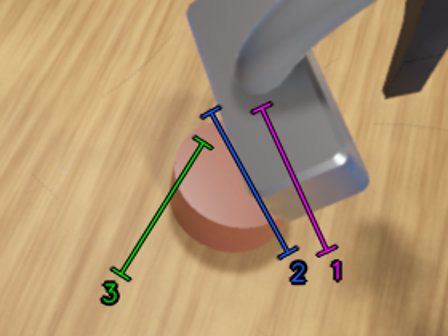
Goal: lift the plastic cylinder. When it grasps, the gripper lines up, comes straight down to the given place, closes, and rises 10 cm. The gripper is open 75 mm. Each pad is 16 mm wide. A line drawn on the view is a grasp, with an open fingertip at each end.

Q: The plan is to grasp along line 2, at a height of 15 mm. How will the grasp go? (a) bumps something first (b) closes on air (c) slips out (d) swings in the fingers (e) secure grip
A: e
